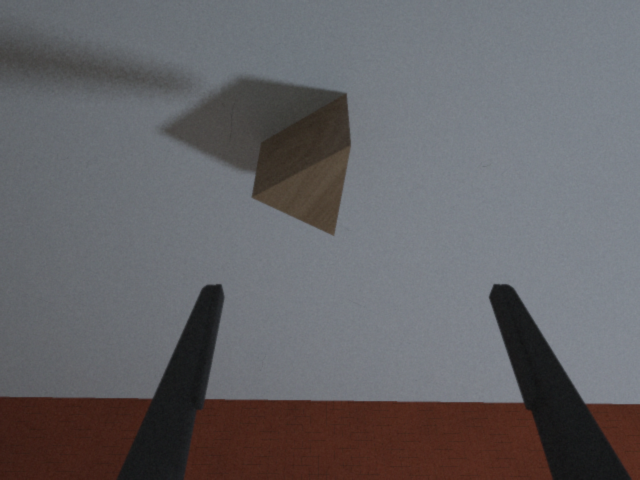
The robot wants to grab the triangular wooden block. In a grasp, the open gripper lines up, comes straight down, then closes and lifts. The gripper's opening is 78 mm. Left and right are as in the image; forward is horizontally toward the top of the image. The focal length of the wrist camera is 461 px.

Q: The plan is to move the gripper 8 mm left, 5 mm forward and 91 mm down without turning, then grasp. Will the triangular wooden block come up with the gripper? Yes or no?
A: Yes

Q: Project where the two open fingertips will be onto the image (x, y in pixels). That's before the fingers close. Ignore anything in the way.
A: [235, 117] and [417, 117]
